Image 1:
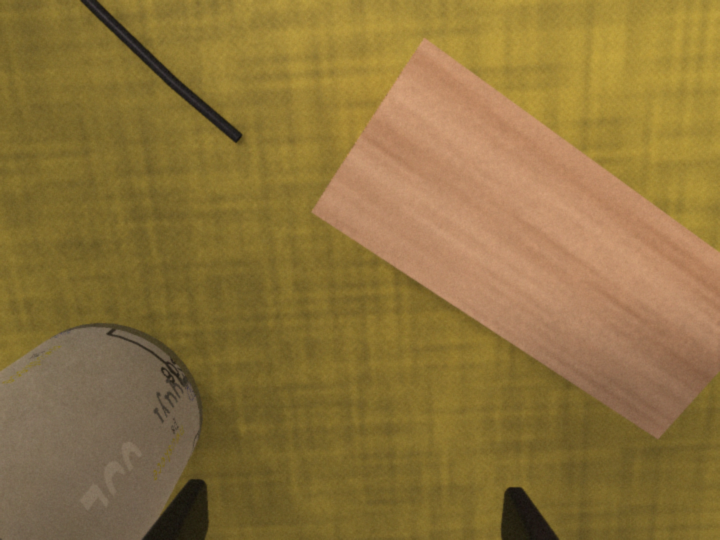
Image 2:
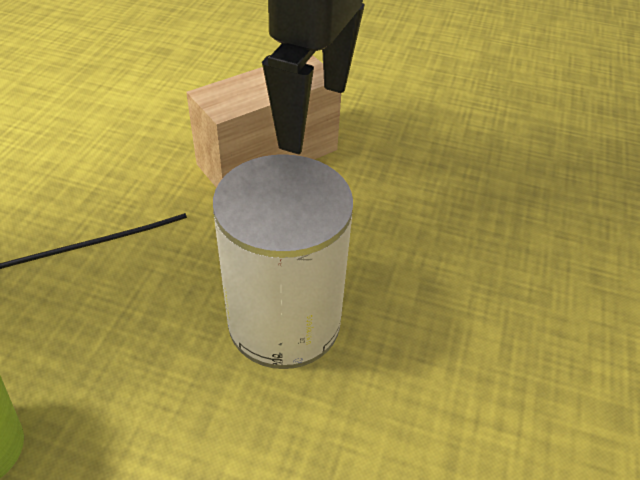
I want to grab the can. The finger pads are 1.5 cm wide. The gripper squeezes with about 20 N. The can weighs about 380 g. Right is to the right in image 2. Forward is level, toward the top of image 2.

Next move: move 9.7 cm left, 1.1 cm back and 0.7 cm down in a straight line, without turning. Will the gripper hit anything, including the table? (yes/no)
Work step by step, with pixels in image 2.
Path of the gripper's tip: [313, 118] to [166, 132]
Height above the table: 8.9 cm to 8.1 cm
Nothing is in the way.
Answer: no
